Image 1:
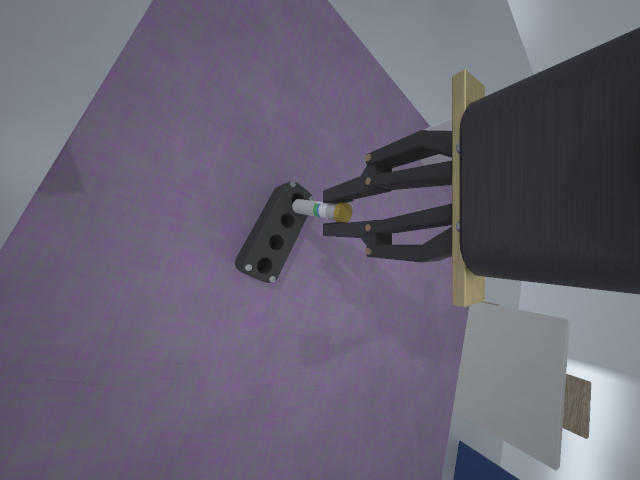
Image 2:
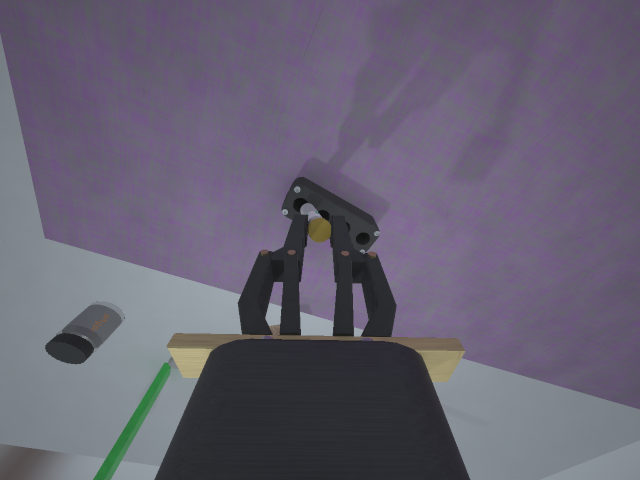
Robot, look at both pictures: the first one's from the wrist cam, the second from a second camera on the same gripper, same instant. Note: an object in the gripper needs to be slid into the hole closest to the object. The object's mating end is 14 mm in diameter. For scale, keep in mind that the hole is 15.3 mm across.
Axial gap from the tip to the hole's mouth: 4.1 mm
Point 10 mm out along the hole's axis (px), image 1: [303, 198]
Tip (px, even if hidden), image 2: [307, 210]
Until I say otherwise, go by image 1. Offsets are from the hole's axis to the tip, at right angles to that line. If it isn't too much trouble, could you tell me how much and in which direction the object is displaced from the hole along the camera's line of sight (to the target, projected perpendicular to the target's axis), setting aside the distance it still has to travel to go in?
5.1 mm toward the camera
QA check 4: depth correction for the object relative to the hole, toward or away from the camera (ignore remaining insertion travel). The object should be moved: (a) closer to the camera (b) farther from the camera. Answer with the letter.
b
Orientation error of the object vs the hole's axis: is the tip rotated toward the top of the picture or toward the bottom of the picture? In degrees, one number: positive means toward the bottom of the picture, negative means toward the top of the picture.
-14
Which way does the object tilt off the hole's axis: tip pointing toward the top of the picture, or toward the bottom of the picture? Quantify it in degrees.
Up, 14°
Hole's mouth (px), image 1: [298, 200]
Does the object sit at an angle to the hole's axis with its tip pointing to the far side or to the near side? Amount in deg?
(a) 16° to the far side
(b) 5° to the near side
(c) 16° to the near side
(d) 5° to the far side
b
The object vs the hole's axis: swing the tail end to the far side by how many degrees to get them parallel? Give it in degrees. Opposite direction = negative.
-5
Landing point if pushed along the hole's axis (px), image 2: [307, 208]
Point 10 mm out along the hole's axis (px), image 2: [299, 209]
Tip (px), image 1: [297, 206]
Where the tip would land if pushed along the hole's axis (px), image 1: [295, 206]
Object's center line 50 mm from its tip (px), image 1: [333, 211]
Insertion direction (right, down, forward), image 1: [-0.58, 0.00, 0.82]
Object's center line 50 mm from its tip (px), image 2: [316, 225]
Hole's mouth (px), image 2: [300, 205]
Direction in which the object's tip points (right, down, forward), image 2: [-0.20, -0.36, 0.91]
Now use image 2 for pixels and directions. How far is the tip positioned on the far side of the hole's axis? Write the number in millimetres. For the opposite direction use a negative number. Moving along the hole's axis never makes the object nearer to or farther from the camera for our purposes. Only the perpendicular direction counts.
2.0
